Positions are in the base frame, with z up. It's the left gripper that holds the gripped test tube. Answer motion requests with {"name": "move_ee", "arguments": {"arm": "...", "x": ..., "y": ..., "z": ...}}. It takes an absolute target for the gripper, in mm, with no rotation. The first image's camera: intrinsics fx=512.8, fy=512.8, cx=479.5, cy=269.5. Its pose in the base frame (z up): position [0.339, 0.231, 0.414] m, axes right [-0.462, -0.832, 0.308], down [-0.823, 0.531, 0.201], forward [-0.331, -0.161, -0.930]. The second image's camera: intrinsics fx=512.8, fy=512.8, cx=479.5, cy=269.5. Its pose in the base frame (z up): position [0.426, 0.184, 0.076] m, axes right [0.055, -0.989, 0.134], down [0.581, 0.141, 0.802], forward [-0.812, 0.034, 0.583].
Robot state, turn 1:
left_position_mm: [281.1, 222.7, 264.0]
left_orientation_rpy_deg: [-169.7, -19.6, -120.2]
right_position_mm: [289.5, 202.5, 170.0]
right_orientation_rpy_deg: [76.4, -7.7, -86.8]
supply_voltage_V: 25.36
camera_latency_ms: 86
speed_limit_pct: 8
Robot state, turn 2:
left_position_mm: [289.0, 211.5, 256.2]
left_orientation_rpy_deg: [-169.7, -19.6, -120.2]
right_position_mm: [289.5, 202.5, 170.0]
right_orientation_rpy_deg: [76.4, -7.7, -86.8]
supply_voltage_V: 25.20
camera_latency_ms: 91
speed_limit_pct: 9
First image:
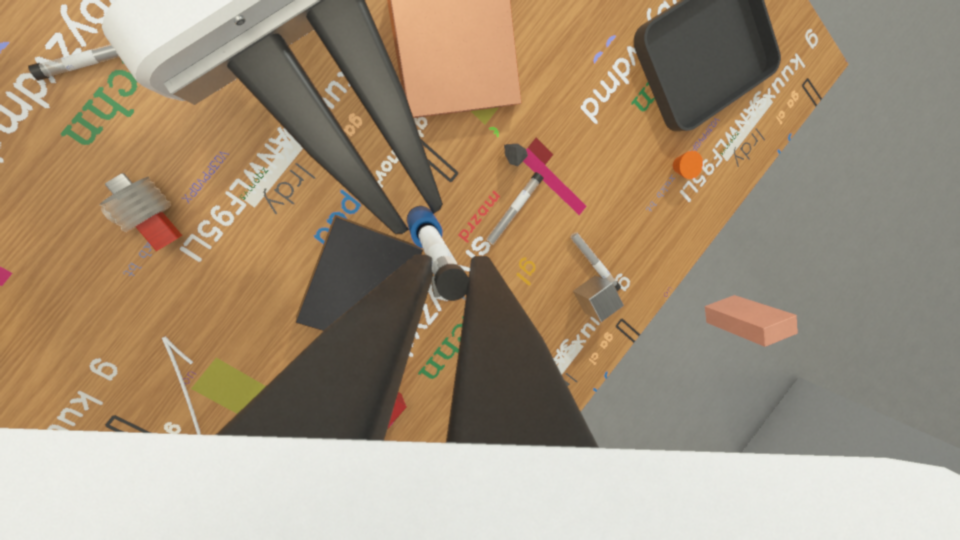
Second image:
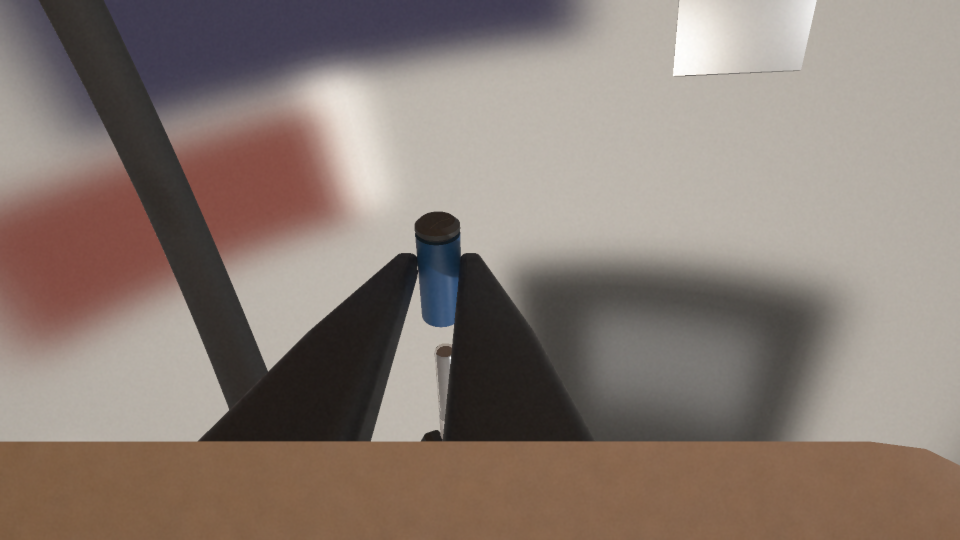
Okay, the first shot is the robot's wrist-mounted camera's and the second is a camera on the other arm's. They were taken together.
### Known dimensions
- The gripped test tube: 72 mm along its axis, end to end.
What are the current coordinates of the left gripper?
[289.0, 211.5, 256.2]
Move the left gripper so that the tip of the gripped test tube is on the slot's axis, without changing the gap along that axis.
{"name": "move_ee", "arguments": {"arm": "left", "x": 286.8, "y": 212.0, "z": 256.2}}
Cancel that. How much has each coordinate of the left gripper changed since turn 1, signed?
[7.9, -11.2, -7.8]
